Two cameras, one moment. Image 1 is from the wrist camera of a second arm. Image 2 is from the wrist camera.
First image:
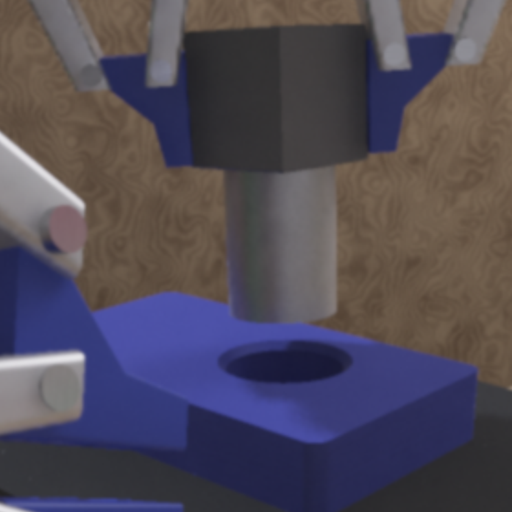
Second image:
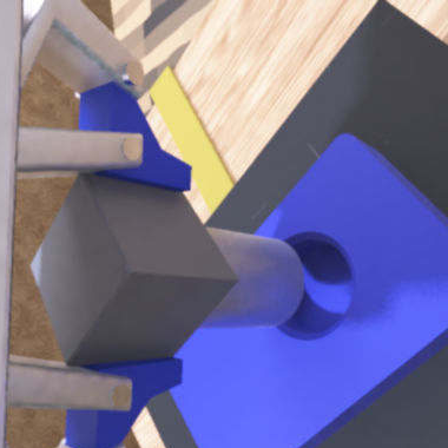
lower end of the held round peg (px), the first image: (282, 311)
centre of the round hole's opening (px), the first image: (284, 360)
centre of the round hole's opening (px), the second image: (305, 285)
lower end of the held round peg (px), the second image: (267, 282)
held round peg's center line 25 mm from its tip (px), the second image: (204, 278)
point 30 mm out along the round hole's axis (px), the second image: (241, 278)
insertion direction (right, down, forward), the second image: [0.67, 0.07, 0.74]
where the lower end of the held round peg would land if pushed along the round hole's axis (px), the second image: (287, 285)
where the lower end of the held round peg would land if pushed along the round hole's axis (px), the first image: (282, 352)

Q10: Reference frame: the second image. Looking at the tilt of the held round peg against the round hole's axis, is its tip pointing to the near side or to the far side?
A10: near side

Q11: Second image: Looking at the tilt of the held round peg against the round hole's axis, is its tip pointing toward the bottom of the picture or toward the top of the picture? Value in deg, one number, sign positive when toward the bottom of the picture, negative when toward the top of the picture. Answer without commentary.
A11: -1

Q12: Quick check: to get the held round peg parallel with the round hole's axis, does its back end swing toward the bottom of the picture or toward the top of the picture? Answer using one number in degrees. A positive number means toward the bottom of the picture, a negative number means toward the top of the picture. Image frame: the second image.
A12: -1

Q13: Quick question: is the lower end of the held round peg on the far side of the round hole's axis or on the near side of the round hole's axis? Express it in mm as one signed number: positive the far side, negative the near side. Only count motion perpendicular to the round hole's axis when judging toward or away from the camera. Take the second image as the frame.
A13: 6.3

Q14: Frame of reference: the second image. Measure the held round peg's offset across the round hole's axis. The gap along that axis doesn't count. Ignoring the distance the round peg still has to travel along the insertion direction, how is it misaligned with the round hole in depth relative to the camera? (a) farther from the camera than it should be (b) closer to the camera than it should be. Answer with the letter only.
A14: a

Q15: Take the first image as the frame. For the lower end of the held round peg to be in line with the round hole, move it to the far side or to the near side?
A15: near side

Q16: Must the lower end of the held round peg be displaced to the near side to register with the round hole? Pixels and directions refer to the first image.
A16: yes
